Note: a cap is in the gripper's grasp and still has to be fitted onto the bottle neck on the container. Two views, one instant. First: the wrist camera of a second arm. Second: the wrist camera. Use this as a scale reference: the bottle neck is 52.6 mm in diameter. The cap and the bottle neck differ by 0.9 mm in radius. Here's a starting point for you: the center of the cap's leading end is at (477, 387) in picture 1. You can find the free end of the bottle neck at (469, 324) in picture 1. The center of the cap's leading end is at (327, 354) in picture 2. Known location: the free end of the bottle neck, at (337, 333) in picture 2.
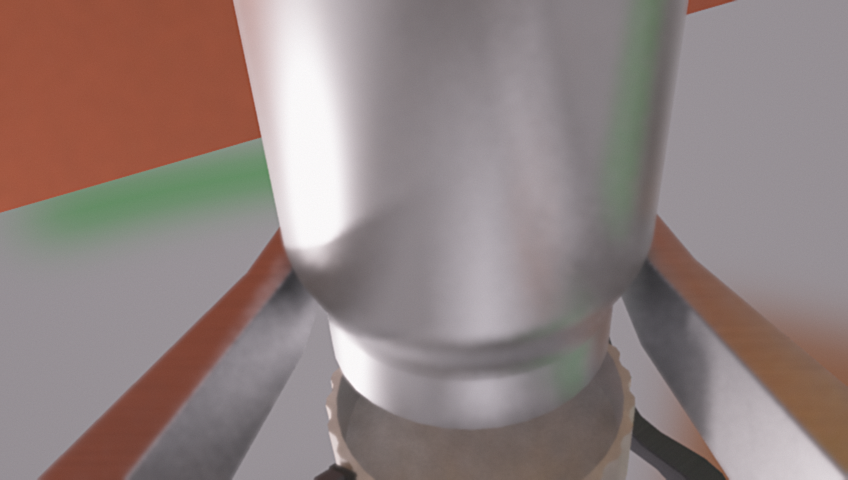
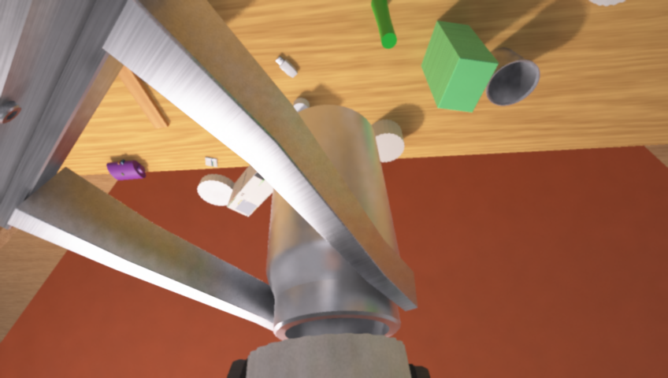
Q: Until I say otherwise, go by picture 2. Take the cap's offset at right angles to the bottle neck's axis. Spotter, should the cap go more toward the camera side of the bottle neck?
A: No
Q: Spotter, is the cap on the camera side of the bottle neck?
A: Yes
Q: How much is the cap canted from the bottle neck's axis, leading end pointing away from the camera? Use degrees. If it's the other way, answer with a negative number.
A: 1
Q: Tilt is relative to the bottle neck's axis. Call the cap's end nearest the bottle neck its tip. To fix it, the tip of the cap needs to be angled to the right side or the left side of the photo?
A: It needs to be angled to the right side.
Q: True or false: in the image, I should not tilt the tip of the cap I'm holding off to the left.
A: True
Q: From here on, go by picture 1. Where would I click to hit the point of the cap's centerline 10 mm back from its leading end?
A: (479, 421)
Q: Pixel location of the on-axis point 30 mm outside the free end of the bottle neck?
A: (472, 426)
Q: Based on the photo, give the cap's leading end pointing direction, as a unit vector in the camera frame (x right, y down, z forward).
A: [-0.09, -0.79, -0.61]
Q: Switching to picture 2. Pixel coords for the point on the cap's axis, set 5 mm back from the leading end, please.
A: (327, 369)
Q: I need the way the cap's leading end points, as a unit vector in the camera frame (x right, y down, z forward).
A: [-0.06, -0.78, 0.63]
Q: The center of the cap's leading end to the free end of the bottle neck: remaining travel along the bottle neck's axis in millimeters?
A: 9 mm
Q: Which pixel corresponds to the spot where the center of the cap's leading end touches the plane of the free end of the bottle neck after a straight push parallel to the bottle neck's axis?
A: (326, 329)
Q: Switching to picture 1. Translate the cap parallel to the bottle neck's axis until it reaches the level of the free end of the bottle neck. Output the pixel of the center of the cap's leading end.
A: (476, 354)
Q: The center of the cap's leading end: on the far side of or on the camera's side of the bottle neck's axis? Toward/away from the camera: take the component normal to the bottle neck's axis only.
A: Camera's side
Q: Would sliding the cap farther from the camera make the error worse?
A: No
